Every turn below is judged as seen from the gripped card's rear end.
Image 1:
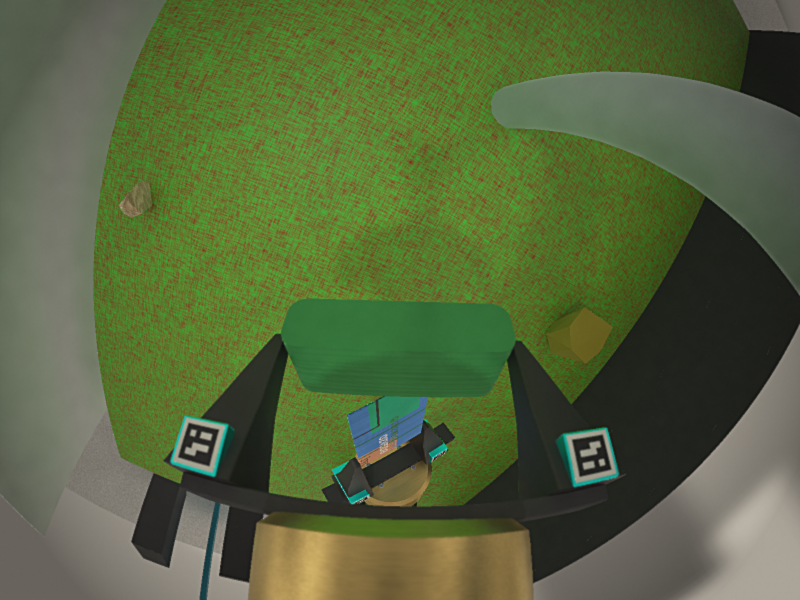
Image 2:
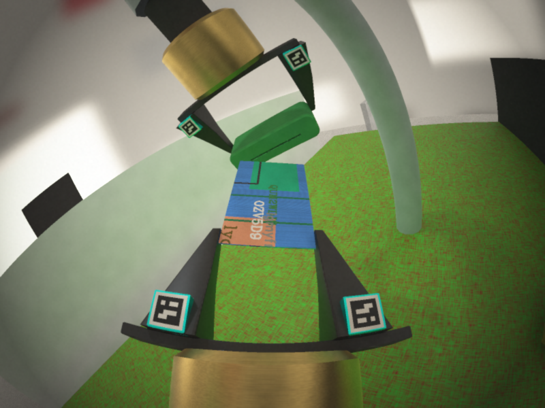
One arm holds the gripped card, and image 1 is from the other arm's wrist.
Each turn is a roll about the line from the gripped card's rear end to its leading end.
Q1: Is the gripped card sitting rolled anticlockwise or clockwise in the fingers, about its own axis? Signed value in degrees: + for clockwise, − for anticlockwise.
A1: 1
